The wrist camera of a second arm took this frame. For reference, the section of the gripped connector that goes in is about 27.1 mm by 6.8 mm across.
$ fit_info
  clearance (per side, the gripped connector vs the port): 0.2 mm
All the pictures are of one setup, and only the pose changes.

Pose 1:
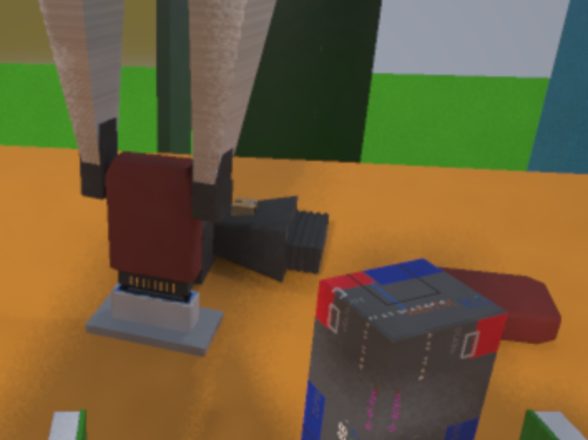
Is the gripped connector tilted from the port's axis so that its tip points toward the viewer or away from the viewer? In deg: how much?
0°

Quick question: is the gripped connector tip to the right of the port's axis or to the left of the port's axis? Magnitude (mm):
0.2 mm right

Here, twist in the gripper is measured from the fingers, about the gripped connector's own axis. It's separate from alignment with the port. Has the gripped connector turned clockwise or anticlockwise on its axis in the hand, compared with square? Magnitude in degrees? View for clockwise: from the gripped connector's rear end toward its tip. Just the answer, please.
8° anticlockwise
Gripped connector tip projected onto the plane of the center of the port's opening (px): (155,291)
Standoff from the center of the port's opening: 2.6 mm

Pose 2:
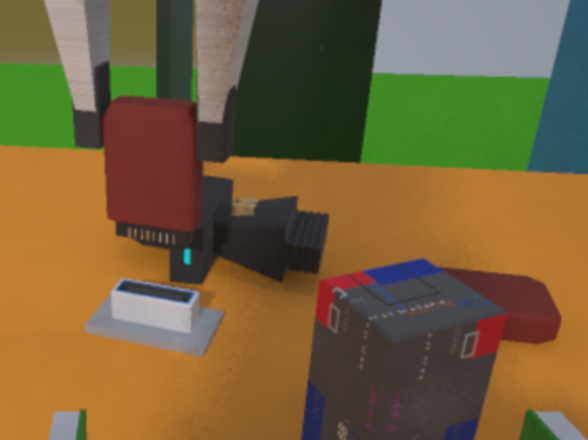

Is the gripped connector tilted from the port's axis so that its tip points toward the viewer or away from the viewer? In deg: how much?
0°

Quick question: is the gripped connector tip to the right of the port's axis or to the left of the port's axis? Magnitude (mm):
0.0 mm

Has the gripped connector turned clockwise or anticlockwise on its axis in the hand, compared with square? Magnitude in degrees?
0°
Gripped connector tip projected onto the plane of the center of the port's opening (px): (155,291)
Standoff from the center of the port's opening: 22.2 mm

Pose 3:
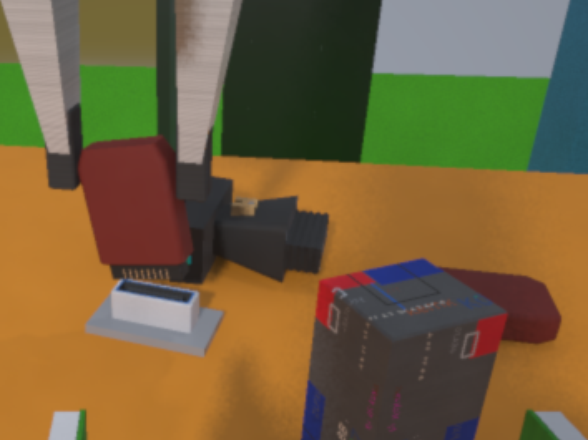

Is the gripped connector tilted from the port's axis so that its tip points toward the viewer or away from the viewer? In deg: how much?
4° toward

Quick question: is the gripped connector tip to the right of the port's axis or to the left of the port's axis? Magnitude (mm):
1.6 mm left

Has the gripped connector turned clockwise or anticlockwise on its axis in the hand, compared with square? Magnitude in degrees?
8° clockwise
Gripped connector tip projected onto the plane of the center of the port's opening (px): (150,300)
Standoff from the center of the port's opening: 10.3 mm

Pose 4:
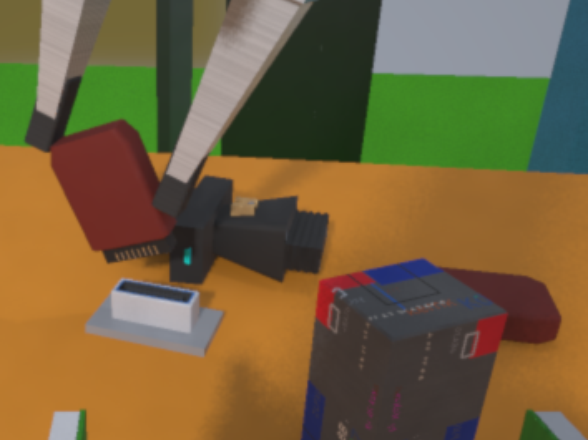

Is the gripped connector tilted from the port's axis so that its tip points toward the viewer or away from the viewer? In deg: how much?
2° toward

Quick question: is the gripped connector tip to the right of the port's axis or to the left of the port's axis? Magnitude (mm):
4.7 mm left

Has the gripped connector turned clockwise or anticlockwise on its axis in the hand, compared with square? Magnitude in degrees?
5° anticlockwise
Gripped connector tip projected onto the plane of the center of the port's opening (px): (142,285)
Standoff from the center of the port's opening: 13.6 mm

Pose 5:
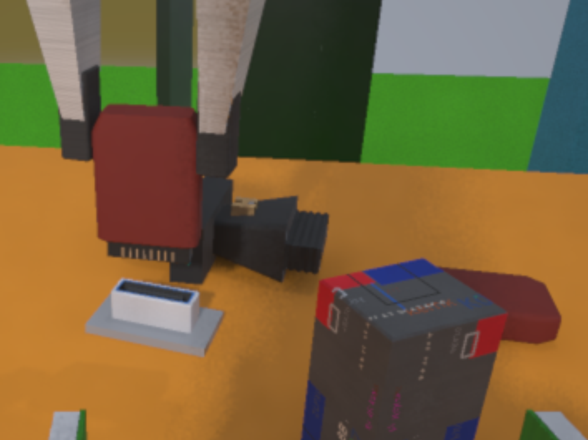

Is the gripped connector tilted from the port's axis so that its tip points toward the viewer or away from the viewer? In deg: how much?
2° away

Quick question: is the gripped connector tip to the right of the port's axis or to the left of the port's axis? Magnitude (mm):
1.6 mm left

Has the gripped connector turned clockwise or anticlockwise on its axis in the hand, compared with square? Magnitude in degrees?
9° anticlockwise
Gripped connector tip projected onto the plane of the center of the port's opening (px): (150,320)
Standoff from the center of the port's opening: 25.4 mm

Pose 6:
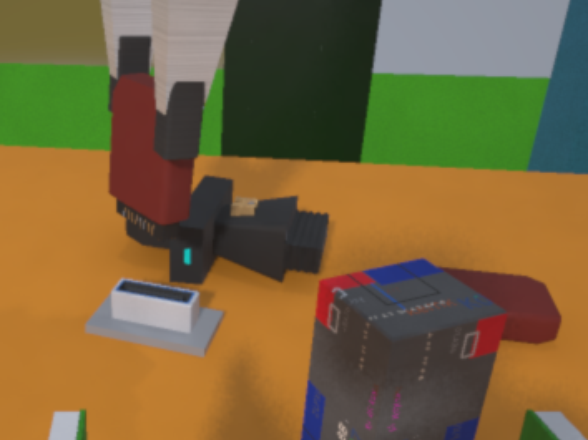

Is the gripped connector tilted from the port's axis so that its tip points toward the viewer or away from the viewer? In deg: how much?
0°

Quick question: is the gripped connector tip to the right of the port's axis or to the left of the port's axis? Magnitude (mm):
3.0 mm left

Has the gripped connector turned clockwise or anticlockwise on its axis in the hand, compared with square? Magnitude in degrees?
16° anticlockwise
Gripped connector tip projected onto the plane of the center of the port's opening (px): (146,297)
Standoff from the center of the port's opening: 29.2 mm
